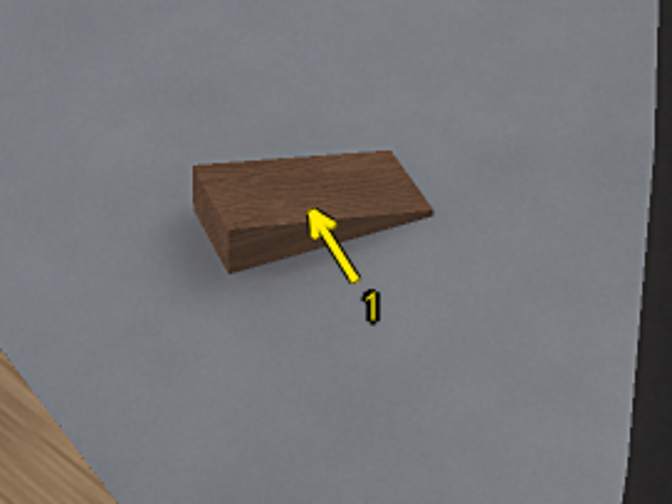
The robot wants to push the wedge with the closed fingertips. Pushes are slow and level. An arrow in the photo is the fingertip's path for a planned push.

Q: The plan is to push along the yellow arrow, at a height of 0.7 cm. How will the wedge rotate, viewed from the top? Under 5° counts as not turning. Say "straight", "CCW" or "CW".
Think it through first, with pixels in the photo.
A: The push goes from [354, 278] to [313, 213].
In the photo, it goes mostly up.
The center of mass is at [288, 205].
The push's line passes right of the center of mass.
Pushing up, right of the center of mass, turns it counterclockwise.
Answer: CCW
